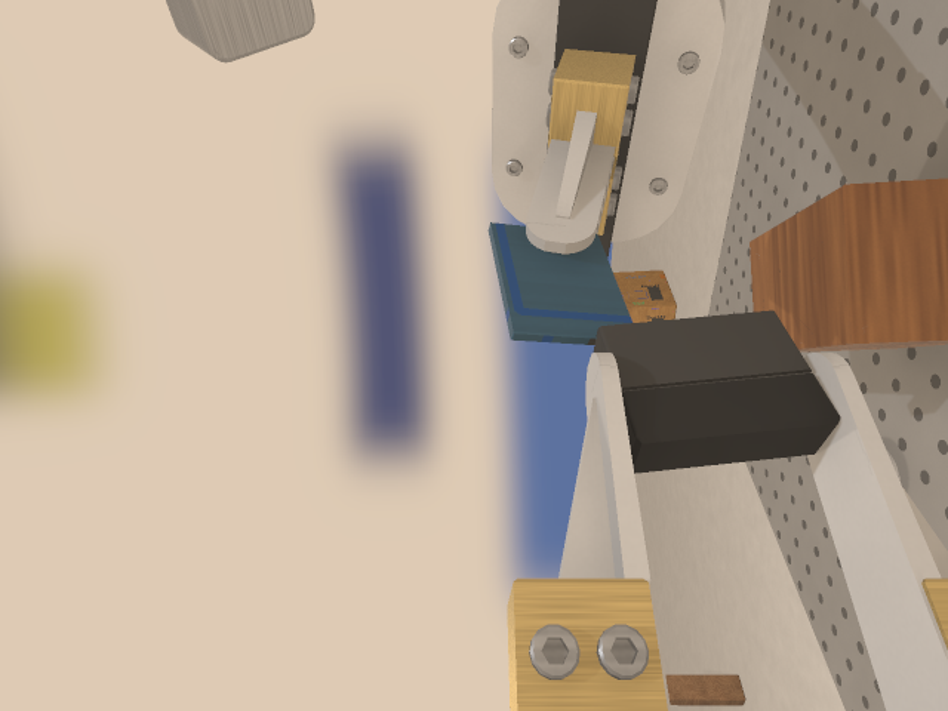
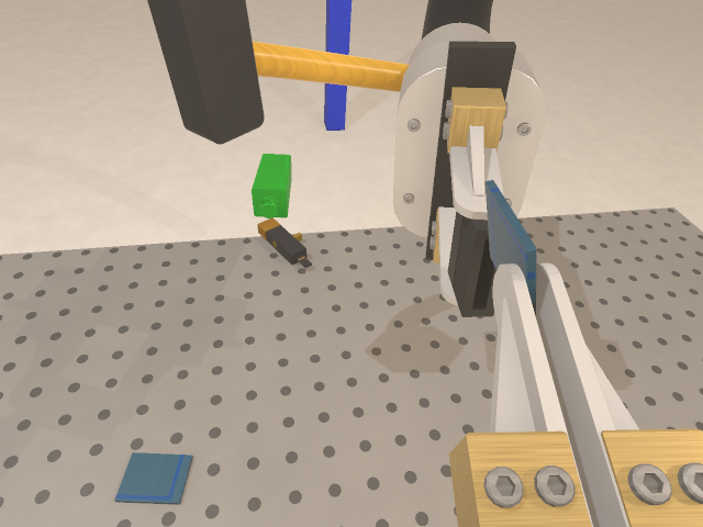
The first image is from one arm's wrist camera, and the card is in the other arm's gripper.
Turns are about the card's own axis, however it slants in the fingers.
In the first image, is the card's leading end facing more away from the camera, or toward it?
toward
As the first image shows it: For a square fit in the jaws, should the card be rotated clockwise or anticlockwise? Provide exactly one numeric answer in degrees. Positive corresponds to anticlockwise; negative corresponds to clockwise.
13
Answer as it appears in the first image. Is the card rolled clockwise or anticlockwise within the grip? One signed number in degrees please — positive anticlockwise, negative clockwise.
-13
